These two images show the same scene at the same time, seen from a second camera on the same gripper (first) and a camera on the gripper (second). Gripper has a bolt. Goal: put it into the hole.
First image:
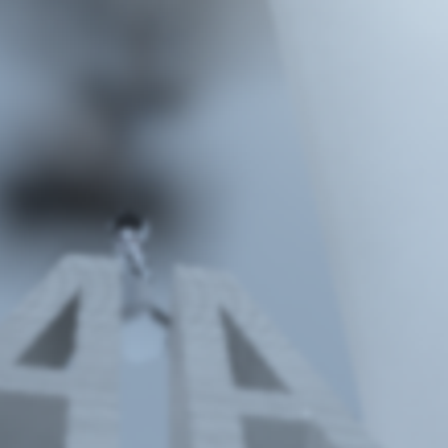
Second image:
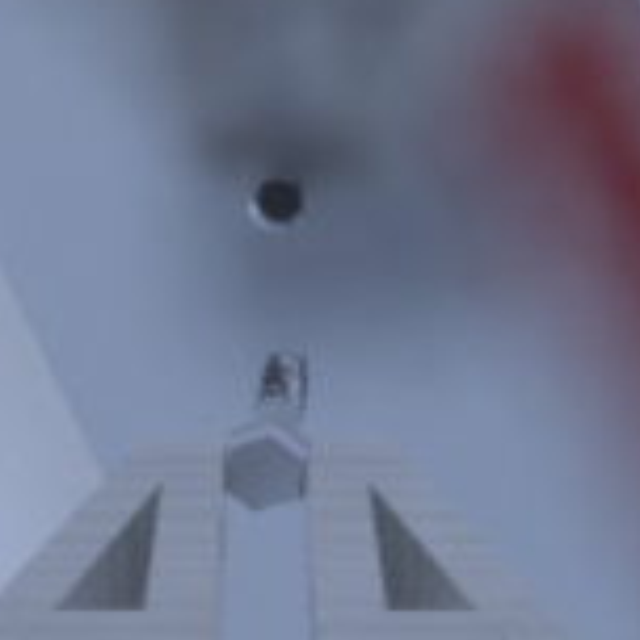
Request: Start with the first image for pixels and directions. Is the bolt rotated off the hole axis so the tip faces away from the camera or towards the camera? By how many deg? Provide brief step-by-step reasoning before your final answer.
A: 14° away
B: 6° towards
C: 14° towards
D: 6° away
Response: Tip at (128, 243)
10 mm back along its center line: (135, 297)
If it were straight, that would be at (129, 287)
The difference has a component of 10.5 px away from the camera
At about 10.27 px/mm, that's 10.5 / 10.27 = 1.0 mm
Its rear end leans asin(1.0 / 10) = 6° that way, so its tip points towards the camera
Final answer: B

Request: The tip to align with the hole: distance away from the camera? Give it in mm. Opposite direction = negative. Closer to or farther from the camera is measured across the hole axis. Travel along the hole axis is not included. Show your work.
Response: The first image: tip at (128, 243), hole at (128, 227)
The second image: tip at (287, 370), hole at (279, 204)
Let g be the gap along the axis, d the offset away from the first image's camera, and s the offset to the right in the first image
s ≈ -0.1 mm
In the first image it looks 1.5 mm out along the axis: 0.38 g + 0.93 d = 1.5
In the second image it looks 10.5 mm out along the axis: 0.34 g - 0.92 d + 0.17 s = 10.5
Solving: g = 16.8 mm, d = -5.2 mm
Final answer: 5.2

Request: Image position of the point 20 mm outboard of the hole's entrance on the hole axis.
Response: (131, 307)

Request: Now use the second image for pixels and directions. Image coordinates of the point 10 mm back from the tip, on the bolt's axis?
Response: (274, 427)

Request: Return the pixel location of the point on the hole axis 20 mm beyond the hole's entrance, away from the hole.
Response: (274, 317)

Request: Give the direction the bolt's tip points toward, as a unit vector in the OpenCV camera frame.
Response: [0.09, -0.36, 0.93]

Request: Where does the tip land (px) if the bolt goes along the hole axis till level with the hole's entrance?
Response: (290, 271)

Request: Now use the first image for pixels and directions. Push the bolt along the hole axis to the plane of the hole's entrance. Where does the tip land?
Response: (126, 183)

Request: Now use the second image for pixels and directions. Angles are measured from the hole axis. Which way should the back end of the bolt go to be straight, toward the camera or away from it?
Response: Away from the camera, by 5°.

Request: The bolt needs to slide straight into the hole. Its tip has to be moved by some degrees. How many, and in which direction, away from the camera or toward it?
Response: 5 degrees, toward the camera.

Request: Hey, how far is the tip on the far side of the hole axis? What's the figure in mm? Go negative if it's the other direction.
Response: 5.0

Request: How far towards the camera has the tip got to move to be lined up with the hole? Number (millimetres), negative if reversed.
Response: 5.0
